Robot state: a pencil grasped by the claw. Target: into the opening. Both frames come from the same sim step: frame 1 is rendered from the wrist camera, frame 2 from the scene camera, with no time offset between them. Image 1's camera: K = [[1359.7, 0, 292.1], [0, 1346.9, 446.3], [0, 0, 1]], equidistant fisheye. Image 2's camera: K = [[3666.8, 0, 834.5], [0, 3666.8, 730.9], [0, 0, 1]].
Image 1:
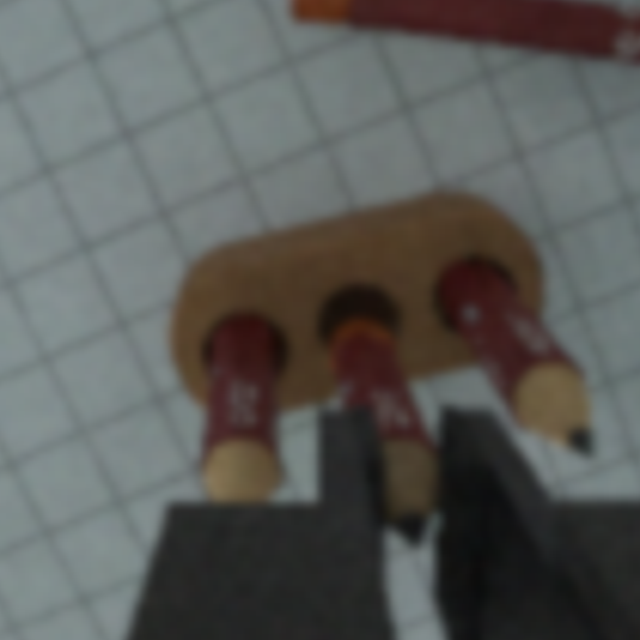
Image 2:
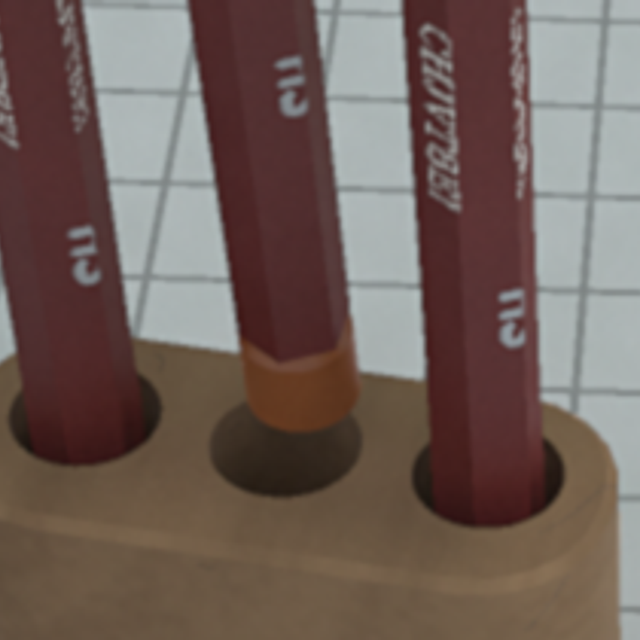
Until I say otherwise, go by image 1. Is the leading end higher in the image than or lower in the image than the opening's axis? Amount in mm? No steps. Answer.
lower, 4.1 mm
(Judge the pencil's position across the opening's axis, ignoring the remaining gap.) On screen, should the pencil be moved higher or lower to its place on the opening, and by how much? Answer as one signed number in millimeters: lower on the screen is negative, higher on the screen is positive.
+4.1 mm
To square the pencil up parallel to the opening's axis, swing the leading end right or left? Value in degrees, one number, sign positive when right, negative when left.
-1
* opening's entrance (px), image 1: (360, 324)
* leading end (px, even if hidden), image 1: (361, 352)
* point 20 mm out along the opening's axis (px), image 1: (369, 354)
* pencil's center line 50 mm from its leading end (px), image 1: (380, 417)
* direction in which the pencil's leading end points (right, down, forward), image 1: [0.00, -0.24, 0.97]
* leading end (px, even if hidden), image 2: (304, 395)
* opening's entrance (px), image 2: (285, 443)
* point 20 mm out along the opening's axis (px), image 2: (268, 286)
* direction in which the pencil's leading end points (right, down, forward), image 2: [-0.03, 0.60, 0.80]
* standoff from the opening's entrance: 2.8 mm
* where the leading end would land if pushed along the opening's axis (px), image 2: (306, 416)
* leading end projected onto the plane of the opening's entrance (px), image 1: (360, 348)
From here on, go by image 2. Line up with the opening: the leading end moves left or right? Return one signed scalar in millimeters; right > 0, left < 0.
-2.2
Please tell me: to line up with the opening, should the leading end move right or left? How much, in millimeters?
left, 2.2 mm
